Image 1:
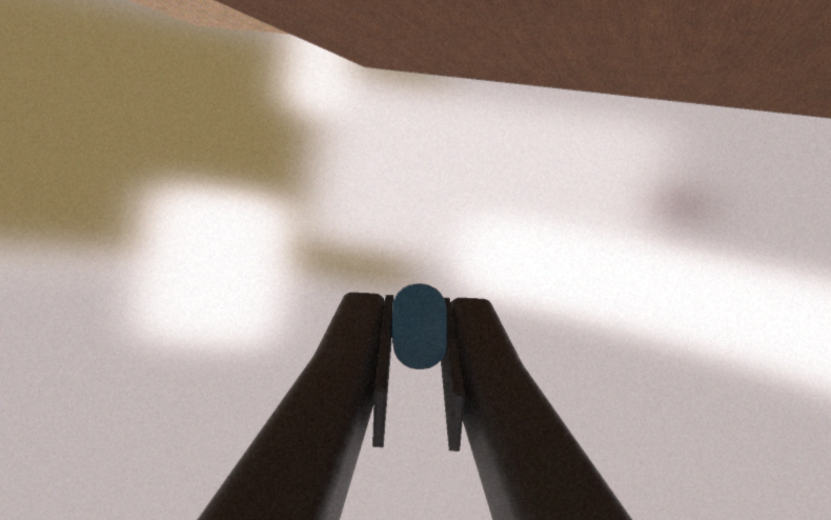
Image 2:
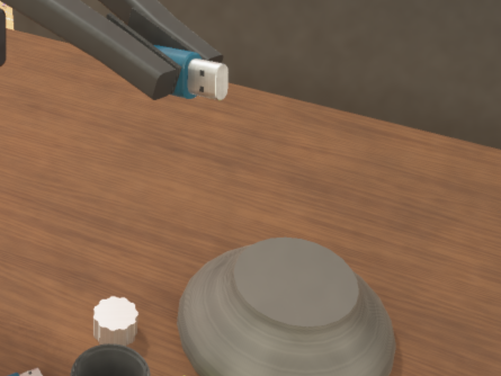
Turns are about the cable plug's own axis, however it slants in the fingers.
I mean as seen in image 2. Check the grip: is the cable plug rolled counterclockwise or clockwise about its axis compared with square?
Clockwise
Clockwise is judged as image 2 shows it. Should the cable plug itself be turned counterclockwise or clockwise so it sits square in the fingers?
Counterclockwise
